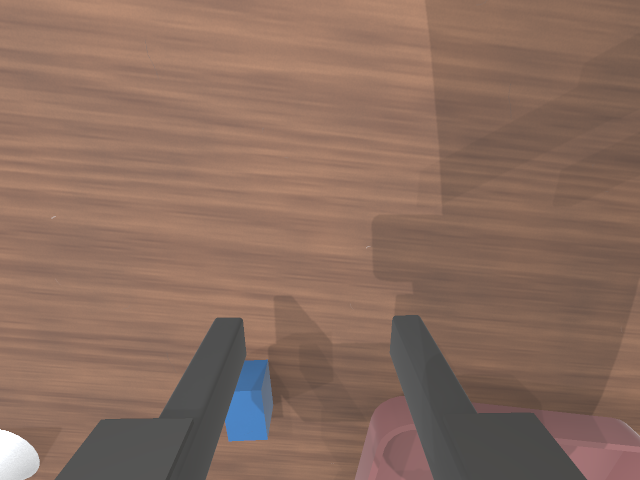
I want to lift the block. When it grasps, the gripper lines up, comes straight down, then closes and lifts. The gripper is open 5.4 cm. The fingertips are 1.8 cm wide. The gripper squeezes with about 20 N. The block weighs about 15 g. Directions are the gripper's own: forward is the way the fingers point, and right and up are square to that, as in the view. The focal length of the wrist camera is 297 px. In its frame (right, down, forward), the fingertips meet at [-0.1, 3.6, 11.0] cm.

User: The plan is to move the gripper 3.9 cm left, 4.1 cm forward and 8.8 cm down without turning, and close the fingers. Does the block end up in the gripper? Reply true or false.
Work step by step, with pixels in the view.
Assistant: Open fingertips: [207, 421] and [299, 419]
Their height above the table: 1.0 cm
Way in: clear.
The fingers overlap it by 1.3 cm from their tips.
Width at the pads: 2.1 cm
Once gripped, the pads press on it head-on.
Weight: about 15 g
Center of mass: [248, 399], 1.5 cm horizontally from the middle of where it's gripped
The pads can hold that.
Answer: true

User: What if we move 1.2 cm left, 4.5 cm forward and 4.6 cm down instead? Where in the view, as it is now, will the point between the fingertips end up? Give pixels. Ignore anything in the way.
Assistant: [296, 355]

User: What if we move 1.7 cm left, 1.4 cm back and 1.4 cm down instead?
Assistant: [268, 398]

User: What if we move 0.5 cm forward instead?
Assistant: [317, 328]

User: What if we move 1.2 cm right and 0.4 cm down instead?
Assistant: [349, 345]

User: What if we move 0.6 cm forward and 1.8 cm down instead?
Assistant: [318, 363]

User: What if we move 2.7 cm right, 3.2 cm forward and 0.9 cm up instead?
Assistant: [375, 275]
